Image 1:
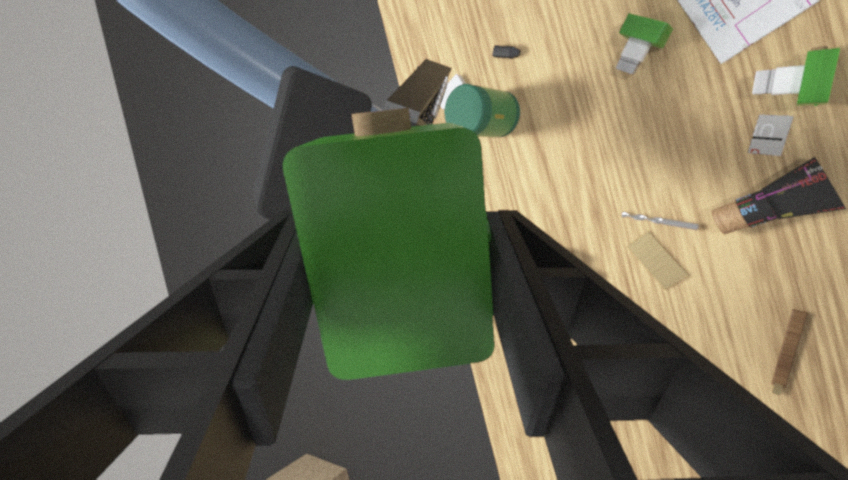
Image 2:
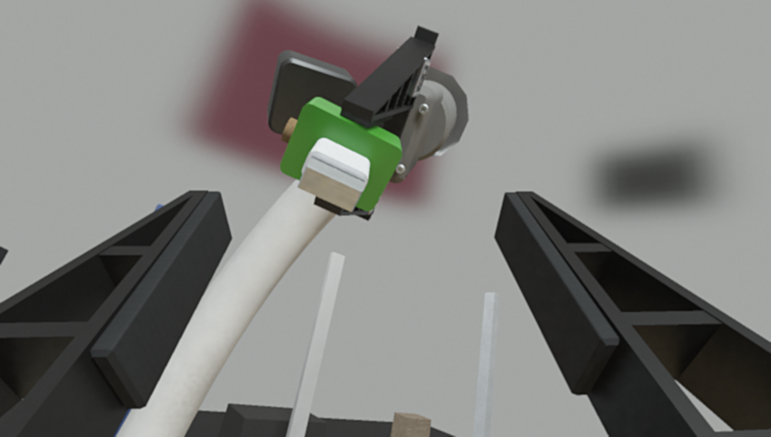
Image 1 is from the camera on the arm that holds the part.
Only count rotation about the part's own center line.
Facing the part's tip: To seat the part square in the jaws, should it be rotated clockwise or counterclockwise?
Counterclockwise

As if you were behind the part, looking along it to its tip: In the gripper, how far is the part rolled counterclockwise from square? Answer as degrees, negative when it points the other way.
+7

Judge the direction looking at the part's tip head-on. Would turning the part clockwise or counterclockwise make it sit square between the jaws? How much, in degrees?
7° counterclockwise

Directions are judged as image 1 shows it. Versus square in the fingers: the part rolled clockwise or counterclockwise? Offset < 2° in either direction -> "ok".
Counterclockwise
